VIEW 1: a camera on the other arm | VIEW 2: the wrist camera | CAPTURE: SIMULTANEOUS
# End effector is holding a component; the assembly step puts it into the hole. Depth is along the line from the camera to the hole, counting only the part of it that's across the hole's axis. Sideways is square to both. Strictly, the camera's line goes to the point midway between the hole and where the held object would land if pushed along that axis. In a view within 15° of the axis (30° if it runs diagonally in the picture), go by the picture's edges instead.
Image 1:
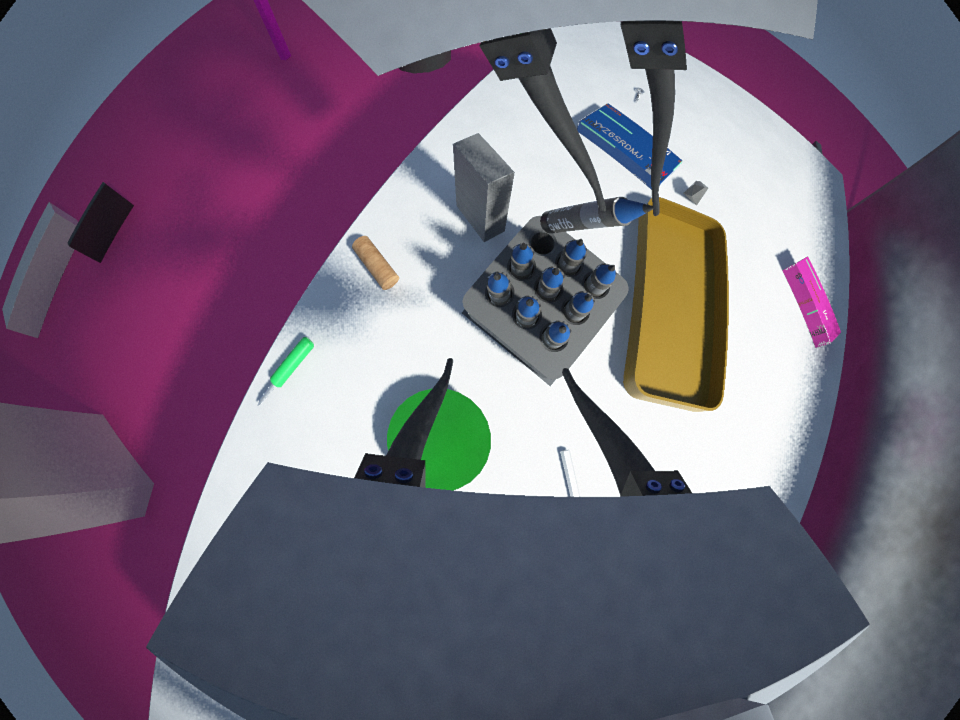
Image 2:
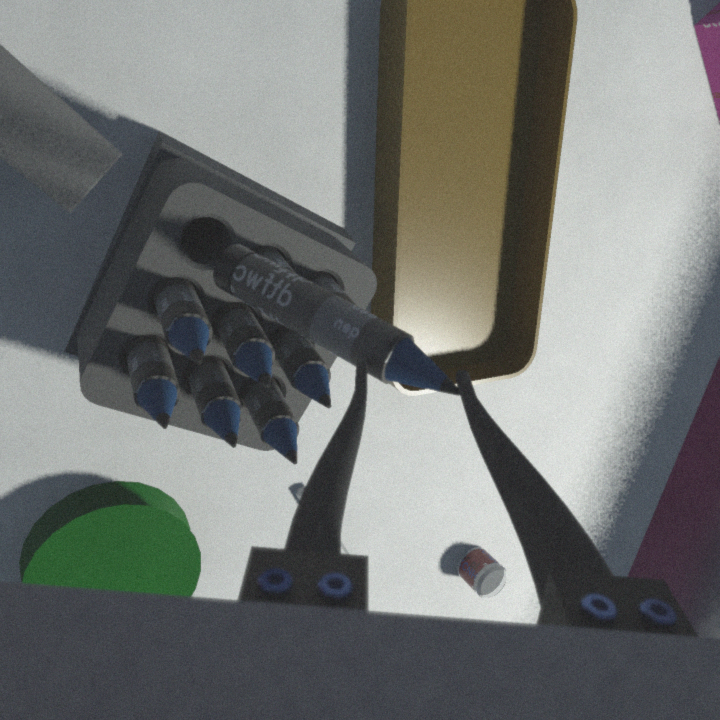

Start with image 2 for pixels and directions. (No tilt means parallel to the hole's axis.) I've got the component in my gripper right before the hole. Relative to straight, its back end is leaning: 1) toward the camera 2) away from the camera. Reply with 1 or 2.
2

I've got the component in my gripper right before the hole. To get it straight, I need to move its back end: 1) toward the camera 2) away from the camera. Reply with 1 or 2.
1

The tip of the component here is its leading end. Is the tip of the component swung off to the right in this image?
No.

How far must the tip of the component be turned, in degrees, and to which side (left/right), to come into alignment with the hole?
24 degrees, right

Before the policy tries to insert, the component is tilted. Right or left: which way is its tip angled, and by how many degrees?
Left, 24 degrees

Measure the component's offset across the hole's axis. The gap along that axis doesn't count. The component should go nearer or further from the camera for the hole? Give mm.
Further, 1.9 mm.

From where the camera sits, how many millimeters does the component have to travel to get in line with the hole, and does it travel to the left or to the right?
2.6 mm, to the left

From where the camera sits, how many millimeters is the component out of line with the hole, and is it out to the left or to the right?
2.6 mm, to the right
